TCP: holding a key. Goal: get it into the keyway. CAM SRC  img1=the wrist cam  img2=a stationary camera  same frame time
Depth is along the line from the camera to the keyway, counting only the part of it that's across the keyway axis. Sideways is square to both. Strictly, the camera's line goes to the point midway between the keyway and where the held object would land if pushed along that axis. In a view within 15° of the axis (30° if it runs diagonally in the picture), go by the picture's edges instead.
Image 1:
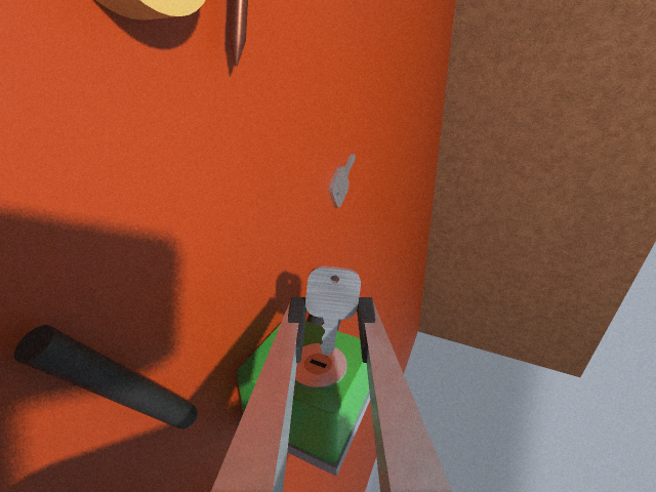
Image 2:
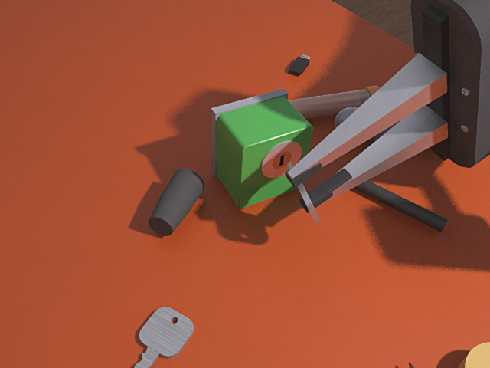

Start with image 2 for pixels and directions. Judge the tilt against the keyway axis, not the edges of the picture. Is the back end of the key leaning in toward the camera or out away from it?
toward
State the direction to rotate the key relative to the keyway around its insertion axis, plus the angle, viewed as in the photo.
clockwise, 25°
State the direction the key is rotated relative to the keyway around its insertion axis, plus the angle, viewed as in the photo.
counterclockwise, 25°
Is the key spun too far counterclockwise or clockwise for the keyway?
Counterclockwise
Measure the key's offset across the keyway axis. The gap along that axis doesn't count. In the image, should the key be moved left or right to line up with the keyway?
Left
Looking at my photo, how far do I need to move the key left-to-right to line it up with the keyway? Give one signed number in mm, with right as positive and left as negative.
-2.4 mm
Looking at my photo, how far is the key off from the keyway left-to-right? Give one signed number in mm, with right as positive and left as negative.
+2.4 mm
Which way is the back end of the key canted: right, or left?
It's canted left.
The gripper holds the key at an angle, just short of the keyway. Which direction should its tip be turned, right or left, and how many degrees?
Left, 10 degrees
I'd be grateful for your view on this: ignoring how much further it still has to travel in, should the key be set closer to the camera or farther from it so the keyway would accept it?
farther
